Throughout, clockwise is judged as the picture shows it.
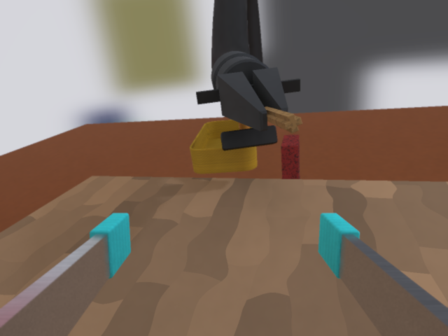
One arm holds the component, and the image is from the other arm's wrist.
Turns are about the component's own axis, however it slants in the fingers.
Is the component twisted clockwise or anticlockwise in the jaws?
Anticlockwise
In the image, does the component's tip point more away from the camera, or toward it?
Toward
